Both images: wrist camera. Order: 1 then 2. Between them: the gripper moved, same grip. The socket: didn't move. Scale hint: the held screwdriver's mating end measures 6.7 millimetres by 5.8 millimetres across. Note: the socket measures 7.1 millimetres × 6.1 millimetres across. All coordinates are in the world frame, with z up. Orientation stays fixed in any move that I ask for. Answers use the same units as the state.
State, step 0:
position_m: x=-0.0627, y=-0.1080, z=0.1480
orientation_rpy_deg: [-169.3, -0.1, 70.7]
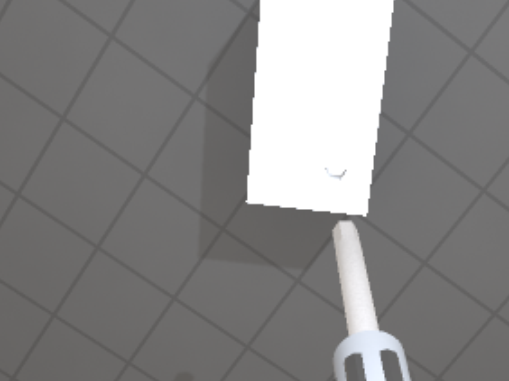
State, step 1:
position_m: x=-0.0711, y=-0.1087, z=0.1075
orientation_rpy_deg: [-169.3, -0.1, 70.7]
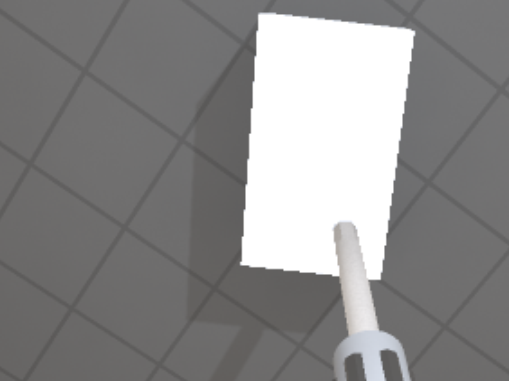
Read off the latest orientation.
[-169.3, -0.1, 70.7]
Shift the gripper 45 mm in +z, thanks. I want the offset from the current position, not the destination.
x=0.0000, y=0.0000, z=0.0450
